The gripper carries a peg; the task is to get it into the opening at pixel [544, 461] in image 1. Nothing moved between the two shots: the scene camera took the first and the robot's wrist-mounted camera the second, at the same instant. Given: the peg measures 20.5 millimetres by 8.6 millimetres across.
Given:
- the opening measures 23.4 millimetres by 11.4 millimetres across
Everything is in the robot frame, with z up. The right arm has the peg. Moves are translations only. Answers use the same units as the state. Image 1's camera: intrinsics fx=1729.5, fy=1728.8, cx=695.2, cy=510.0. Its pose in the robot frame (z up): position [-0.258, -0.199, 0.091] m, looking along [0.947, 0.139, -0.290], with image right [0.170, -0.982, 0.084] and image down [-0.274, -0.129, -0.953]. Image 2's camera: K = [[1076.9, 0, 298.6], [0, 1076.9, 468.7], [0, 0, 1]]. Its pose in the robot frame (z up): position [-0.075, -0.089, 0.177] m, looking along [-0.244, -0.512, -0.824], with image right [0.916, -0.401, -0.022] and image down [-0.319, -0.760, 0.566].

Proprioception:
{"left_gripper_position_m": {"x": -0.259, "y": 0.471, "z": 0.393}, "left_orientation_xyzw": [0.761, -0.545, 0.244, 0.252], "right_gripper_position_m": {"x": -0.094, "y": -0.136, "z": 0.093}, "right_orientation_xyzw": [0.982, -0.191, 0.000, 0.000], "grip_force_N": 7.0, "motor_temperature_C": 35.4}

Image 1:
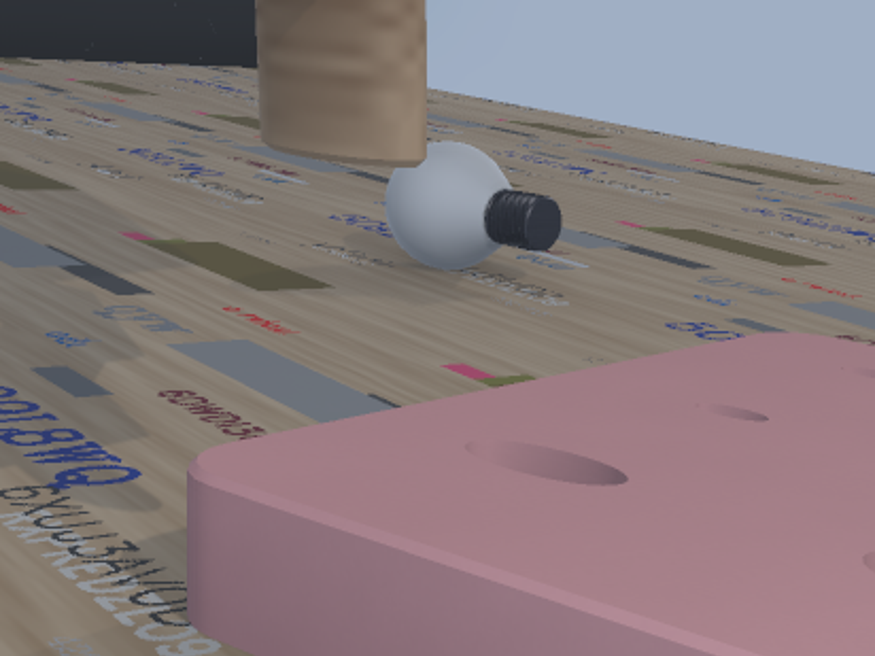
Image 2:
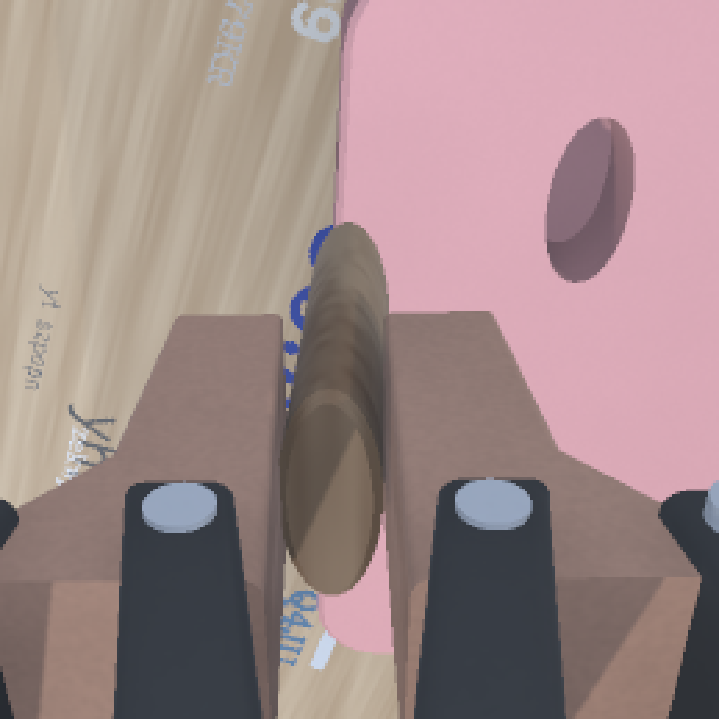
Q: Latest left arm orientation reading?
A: [0.761, -0.545, 0.244, 0.252]

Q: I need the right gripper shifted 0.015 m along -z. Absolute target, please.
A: {"x": -0.094, "y": -0.136, "z": 0.078}

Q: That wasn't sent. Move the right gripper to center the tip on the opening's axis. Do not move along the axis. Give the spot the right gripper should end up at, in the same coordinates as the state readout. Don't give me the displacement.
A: {"x": -0.064, "y": -0.151, "z": 0.093}
